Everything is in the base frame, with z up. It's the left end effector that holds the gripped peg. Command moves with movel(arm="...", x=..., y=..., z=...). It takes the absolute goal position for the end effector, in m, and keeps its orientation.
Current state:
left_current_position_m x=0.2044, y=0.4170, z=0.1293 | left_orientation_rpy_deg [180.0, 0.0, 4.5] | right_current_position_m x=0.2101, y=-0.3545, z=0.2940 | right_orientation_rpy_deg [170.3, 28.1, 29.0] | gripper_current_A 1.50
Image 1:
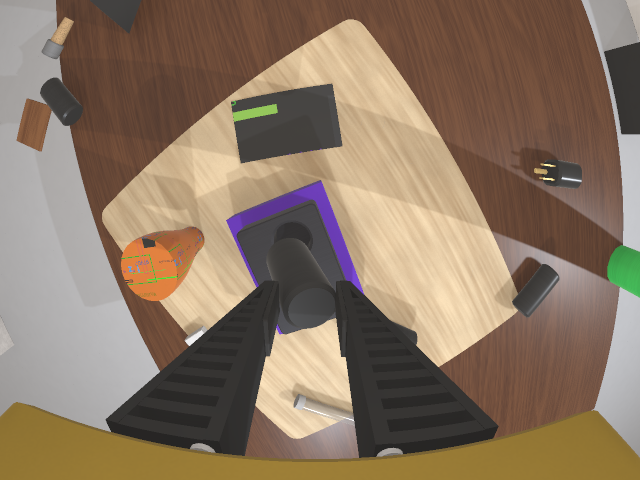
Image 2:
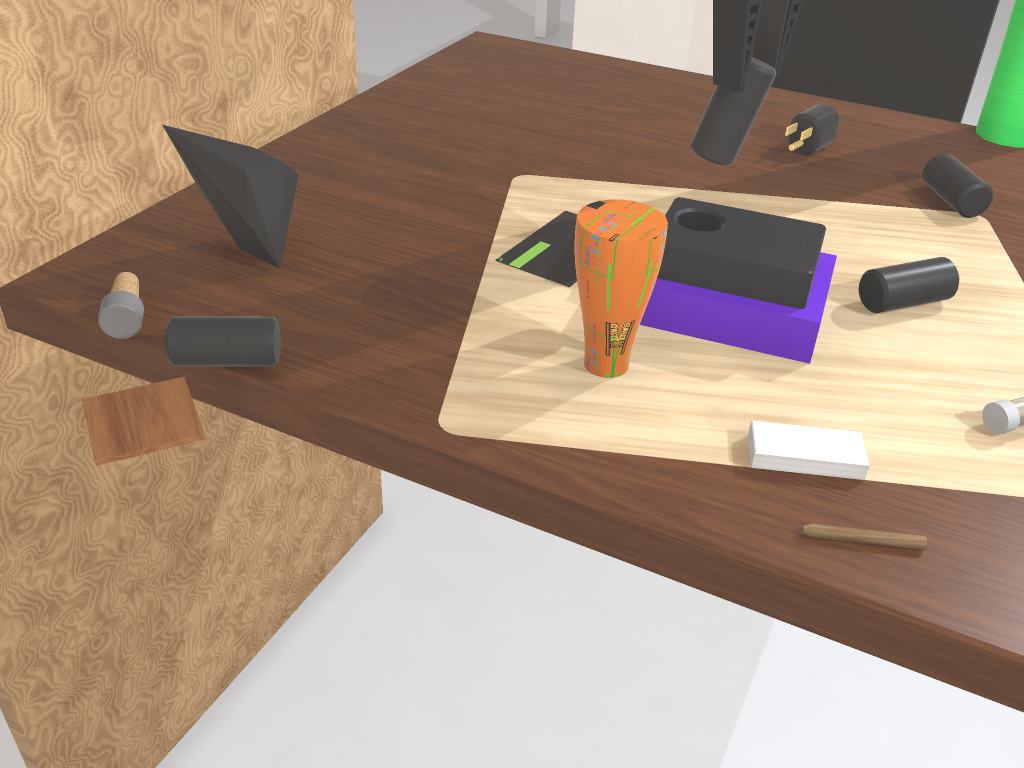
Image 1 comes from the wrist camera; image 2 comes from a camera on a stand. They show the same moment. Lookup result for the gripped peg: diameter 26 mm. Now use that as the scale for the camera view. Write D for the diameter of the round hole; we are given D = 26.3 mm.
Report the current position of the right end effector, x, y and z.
x=0.2101, y=-0.3545, z=0.2940
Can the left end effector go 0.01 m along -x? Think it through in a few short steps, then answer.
Now at x=0.2044, y=0.4170, z=0.1293
Move by x=-0.0100, y=0.0000, z=0.0000
x: 0.2044 - 0.0100 = 0.1944
y: 0.4170 + 0.0000 = 0.4170
z: 0.1293 + 0.0000 = 0.1293
Final answer: movel(arm="left", x=0.1944, y=0.4170, z=0.1293)
